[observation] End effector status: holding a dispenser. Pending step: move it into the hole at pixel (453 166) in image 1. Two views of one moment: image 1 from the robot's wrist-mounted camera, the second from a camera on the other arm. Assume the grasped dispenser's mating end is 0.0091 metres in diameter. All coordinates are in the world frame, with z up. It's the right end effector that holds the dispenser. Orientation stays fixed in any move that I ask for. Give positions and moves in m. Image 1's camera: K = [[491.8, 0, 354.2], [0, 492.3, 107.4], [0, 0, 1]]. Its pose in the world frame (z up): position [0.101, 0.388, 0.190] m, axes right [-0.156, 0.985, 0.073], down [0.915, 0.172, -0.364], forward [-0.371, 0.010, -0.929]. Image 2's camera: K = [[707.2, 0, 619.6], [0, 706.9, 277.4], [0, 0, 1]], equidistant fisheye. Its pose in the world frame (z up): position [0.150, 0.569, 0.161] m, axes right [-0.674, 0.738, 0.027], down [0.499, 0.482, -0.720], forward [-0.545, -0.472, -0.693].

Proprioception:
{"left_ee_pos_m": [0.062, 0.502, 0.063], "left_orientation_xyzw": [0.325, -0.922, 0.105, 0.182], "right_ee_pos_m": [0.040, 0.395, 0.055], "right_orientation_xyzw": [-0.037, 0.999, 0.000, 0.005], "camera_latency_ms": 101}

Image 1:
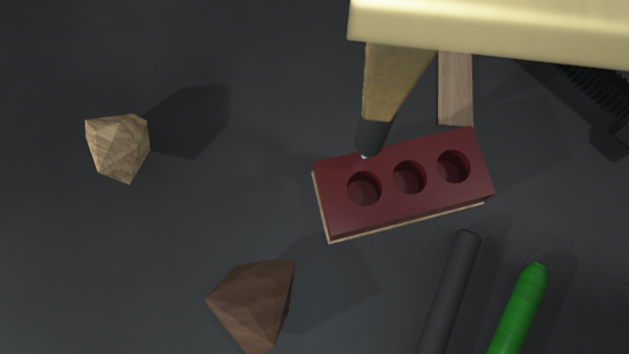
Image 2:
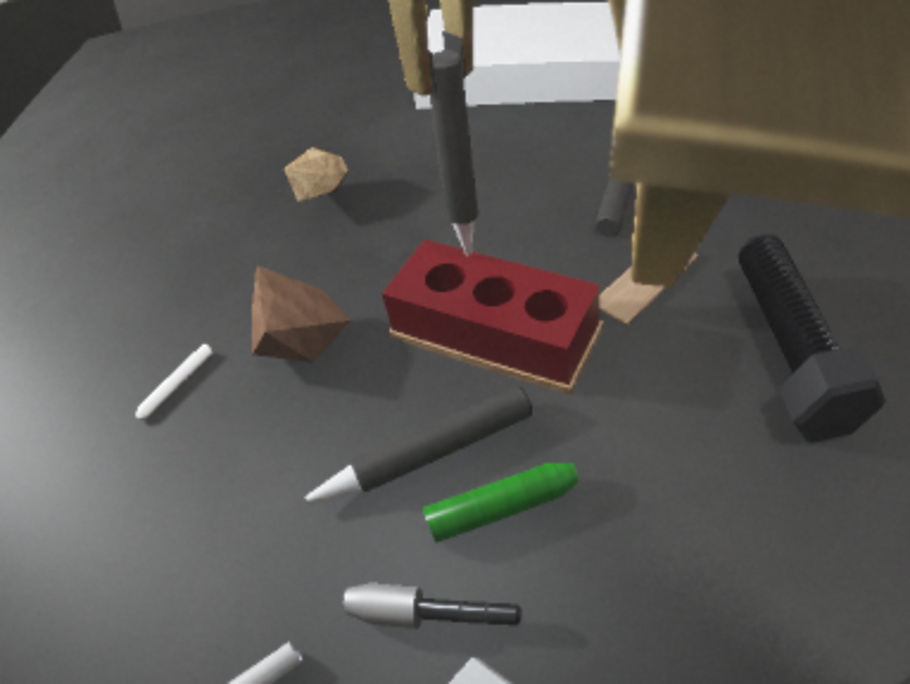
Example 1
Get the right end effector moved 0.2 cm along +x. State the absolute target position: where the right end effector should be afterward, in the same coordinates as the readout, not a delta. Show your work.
Now at [0.040, 0.395, 0.055]
Move by [0.002, 0.000, 0.000]
x: 0.040 + 0.002 = 0.042
y: 0.395 + 0.000 = 0.395
z: 0.055 + 0.000 = 0.055
Final answer: [0.042, 0.395, 0.055]

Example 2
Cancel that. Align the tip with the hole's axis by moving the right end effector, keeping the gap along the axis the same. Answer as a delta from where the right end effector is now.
[-0.003, 0.040, 0.000]

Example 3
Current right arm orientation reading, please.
[-0.037, 0.999, 0.000, 0.005]
